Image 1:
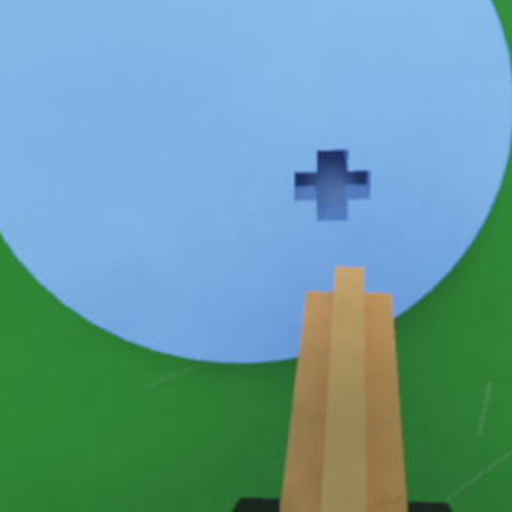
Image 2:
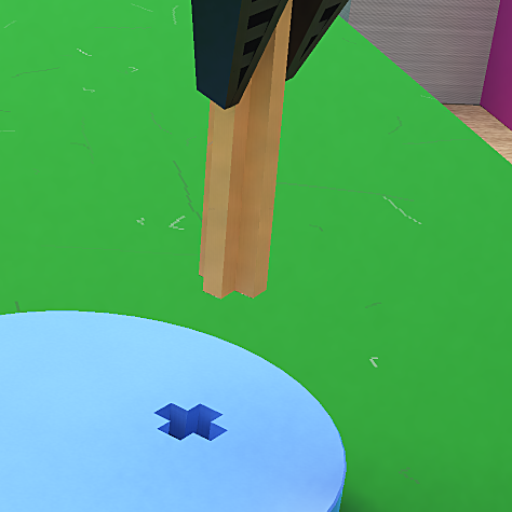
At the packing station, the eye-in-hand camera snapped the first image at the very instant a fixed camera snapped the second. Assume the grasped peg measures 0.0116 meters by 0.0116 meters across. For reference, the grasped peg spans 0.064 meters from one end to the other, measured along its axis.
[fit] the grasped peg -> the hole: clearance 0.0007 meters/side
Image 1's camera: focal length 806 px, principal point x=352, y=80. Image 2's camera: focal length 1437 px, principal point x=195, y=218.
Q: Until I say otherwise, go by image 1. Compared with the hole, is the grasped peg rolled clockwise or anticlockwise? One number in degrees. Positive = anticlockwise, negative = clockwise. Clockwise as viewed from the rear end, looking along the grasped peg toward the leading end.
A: -0.5
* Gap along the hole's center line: 29.7 mm
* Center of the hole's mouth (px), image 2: x=190, y=421
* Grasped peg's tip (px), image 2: x=232, y=283
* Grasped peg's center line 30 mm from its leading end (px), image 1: x=344, y=465
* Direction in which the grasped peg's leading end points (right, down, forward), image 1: [0.01, -0.28, 0.96]
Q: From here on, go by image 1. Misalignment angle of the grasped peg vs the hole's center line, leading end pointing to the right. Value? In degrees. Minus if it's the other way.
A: 5.7
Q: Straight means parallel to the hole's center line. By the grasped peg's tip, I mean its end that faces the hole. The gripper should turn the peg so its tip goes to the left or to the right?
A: So the tip goes to the left.
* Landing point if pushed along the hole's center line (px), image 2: x=212, y=431
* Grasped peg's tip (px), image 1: x=348, y=304
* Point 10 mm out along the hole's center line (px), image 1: x=336, y=210
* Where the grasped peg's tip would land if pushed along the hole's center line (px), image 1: x=333, y=211
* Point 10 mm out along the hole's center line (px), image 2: x=196, y=373
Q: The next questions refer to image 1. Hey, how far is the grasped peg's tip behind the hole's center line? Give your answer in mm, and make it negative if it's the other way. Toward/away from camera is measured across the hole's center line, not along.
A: 4.7
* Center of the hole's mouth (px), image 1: x=332, y=185
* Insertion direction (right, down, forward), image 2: [-0.11, 0.92, 0.39]
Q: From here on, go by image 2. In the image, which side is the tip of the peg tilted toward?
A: Right
